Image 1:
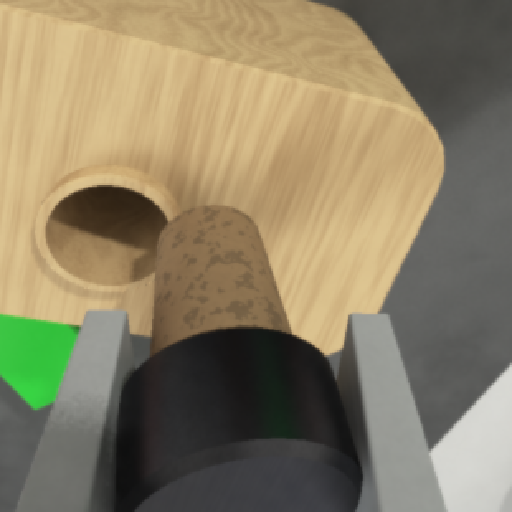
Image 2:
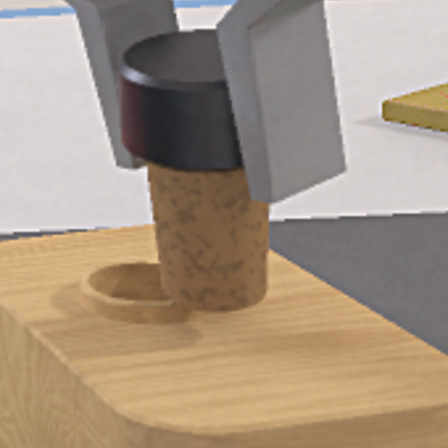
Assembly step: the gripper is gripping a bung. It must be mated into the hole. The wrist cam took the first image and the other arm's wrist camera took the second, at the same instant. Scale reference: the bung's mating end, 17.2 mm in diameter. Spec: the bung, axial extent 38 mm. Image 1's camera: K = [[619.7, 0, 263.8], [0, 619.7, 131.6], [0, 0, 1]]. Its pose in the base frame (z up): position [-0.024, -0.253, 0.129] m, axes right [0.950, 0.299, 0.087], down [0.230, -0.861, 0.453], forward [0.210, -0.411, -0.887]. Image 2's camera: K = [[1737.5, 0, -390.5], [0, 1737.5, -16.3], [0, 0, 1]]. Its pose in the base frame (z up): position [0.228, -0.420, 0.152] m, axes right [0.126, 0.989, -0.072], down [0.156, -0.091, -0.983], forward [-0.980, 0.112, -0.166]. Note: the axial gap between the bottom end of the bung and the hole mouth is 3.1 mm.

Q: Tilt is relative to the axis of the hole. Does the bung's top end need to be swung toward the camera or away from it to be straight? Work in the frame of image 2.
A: The top end needs to be swung away from the camera.

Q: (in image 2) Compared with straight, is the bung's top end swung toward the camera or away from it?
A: The top end is swung toward the camera.

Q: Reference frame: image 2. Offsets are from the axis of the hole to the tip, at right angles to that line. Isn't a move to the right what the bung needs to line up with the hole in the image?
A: No

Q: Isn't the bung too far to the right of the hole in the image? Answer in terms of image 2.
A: Yes

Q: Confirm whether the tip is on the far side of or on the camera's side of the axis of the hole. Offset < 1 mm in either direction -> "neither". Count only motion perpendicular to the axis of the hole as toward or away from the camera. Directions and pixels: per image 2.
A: Camera's side

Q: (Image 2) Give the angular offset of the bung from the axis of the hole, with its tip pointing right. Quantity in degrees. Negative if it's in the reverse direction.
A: +2

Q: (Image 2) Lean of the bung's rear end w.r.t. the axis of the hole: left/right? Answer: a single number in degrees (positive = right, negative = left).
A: -2
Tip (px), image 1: [209, 244]
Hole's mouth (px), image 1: [109, 237]
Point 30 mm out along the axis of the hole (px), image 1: [70, 412]
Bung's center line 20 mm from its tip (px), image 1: [224, 363]
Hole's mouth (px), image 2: [146, 281]
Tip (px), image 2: [214, 288]
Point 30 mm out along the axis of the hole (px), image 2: [142, 97]
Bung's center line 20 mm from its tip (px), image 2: [207, 166]
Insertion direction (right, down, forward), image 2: [0.07, 0.98, 0.17]
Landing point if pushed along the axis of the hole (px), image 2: [214, 308]
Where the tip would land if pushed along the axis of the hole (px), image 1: [209, 232]

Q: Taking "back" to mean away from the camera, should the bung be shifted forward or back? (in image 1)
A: back

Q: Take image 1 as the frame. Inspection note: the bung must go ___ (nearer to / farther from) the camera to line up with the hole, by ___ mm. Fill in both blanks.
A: Farther from, 2.4 mm

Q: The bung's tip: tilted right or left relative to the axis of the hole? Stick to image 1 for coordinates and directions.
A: Left
